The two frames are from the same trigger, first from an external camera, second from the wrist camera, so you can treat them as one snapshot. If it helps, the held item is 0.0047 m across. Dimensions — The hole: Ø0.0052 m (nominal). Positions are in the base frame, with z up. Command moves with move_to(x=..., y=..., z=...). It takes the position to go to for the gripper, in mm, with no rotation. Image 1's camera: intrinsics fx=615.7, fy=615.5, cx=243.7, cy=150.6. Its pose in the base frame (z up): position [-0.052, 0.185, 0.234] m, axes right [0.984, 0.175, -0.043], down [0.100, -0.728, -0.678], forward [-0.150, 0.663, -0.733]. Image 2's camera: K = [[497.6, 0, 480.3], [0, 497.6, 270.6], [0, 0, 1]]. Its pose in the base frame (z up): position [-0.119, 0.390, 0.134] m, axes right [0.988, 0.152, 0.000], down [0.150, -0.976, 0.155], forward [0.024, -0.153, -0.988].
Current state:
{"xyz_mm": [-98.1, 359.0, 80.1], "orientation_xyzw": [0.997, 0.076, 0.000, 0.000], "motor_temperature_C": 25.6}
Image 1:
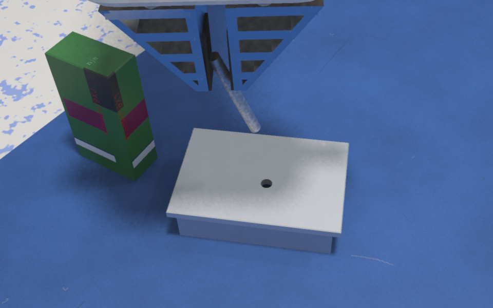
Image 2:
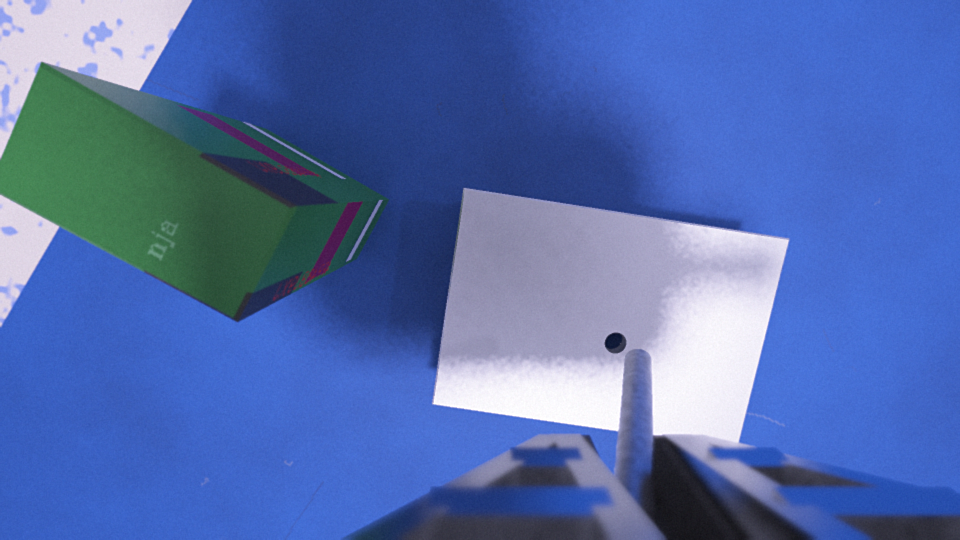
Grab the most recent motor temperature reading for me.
25.6 C
